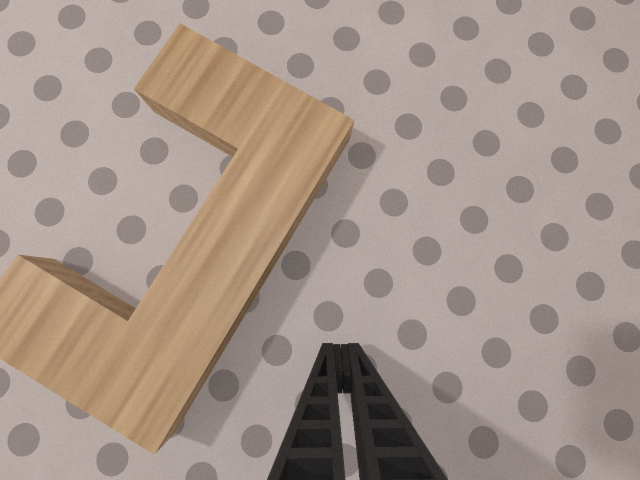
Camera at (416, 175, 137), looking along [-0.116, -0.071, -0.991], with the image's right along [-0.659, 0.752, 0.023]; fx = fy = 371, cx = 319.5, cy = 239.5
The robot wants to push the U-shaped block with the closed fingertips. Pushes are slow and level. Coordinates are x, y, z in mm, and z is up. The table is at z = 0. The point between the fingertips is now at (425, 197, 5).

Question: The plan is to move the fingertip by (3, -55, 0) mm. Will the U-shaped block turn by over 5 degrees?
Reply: No

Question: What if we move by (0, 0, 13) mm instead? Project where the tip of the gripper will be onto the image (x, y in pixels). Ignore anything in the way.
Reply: (343, 359)
